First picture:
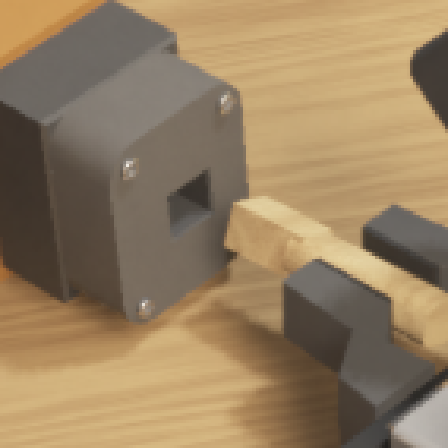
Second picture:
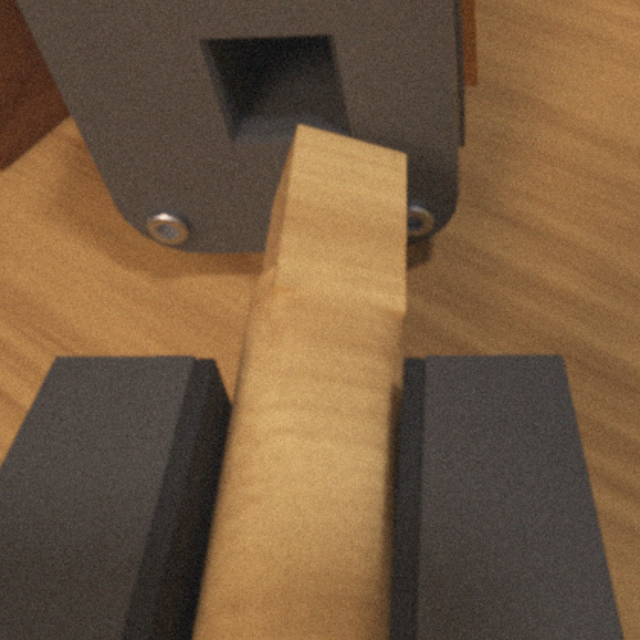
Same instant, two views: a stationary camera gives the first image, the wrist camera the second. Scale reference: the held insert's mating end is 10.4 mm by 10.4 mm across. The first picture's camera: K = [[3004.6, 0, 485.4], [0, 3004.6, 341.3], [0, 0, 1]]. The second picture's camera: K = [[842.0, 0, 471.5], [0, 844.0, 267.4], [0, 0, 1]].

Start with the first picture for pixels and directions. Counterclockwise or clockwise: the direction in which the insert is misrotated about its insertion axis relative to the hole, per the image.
clockwise
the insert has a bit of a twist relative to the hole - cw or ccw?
cw
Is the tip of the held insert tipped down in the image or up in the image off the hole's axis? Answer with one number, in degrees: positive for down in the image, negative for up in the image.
2
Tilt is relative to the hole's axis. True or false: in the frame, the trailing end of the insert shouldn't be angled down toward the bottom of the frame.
False
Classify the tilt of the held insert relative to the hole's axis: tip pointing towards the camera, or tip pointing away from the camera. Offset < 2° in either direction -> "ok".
ok
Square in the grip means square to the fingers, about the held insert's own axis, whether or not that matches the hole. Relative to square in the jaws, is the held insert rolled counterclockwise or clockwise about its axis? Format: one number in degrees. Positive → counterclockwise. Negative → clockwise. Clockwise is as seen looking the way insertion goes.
-22
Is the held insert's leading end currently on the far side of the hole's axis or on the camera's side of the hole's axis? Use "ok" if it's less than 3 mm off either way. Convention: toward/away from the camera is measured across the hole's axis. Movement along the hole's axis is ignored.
far side
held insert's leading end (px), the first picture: [243, 219]
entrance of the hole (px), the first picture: [191, 205]
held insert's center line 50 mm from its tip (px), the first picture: [422, 312]
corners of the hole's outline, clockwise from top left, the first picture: [169, 197], [208, 170], [212, 212], [173, 239]
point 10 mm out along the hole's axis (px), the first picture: [224, 224]
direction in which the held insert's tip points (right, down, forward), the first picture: [-0.79, -0.41, 0.46]
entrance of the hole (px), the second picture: [279, 92]
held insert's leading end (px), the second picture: [338, 176]
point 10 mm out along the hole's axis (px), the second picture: [264, 156]
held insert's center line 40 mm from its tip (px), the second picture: [302, 583]
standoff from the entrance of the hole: 9.3 mm
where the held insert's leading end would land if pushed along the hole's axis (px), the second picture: [346, 117]
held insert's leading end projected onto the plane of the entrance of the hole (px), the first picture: [212, 202]
